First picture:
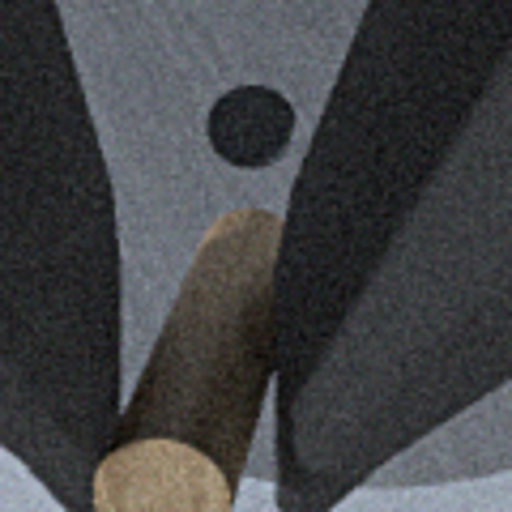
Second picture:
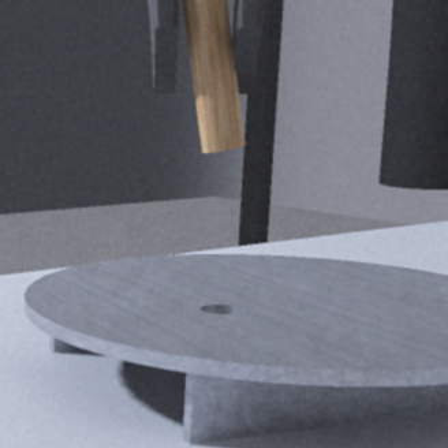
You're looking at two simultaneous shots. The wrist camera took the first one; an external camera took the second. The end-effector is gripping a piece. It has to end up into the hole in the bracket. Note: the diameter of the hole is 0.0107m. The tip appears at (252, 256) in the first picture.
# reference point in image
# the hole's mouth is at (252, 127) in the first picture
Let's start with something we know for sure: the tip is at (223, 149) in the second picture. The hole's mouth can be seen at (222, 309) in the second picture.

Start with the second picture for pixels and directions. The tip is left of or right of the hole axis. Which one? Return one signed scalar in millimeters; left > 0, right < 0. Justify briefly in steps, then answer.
Tip at (223, 149), hole at (222, 309)
Gap along the axis ≈ 39.2 mm
Pushed straight in, it lands at (215, 309)
Its miss has a component of 7.2 px left
Scale that way ≈ 4.14 px/mm
Offset = 7.2 / 4.14 = 1.7 mm
Answer: 1.7
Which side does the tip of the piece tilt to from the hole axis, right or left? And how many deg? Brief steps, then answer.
Tip at (223, 149)
30 mm back along its center line: (206, 20)
If it were straight, that would be at (231, 17)
The difference has a component of 24.1 px left
At about 4.41 px/mm, that's 24.1 / 4.41 = 5.5 mm
Its back end leans asin(5.5 / 30) = 11° that way, so its tip points right
Answer: right, 11°
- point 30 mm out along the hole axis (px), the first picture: (265, 217)
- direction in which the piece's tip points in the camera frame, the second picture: [0.18, 0.96, 0.20]
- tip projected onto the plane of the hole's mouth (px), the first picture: (236, 131)
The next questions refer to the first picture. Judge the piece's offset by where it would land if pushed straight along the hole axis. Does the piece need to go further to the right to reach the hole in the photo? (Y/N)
Y
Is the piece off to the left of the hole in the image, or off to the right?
It's off to the left.
